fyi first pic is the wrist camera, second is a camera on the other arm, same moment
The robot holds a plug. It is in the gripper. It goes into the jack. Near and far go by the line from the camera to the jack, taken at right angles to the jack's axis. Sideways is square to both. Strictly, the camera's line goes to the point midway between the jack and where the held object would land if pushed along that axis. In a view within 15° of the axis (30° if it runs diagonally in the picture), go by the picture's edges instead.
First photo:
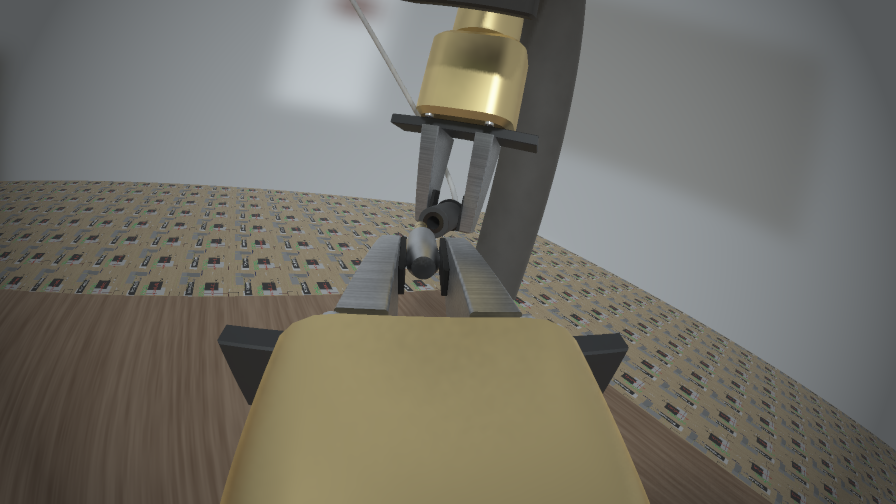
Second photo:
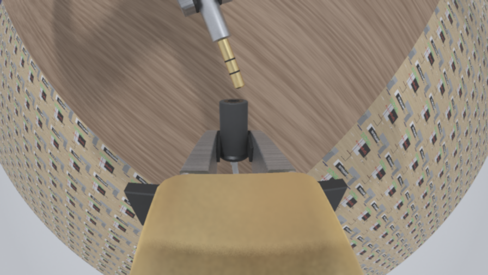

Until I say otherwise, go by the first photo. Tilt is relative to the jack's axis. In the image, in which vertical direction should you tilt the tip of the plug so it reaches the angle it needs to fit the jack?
Down
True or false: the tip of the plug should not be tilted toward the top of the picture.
True
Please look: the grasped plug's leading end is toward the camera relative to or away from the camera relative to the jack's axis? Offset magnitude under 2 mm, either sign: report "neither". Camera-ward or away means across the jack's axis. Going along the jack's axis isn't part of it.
Away
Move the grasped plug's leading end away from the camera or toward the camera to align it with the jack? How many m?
0.0044 m toward
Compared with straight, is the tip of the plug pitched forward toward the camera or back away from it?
The tip is pitched back away from the camera.
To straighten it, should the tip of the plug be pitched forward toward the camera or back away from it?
The tip should be pitched forward toward the camera.
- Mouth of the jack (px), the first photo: (433, 222)
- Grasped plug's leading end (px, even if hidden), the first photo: (420, 227)
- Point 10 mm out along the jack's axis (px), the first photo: (426, 225)
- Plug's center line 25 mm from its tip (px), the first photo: (421, 237)
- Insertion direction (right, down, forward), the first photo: [0.26, -0.22, 0.94]
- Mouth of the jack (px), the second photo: (233, 100)
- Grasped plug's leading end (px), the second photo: (240, 87)
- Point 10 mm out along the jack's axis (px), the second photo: (233, 83)
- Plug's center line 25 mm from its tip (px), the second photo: (224, 47)
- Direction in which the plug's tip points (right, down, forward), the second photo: [0.34, 0.85, 0.40]
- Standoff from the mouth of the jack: 0.0075 m
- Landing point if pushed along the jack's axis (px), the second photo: (240, 100)
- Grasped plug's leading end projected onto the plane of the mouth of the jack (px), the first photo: (425, 225)
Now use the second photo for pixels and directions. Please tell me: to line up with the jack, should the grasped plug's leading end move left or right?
Left
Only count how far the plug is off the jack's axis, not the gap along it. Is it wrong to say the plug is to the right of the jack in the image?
No
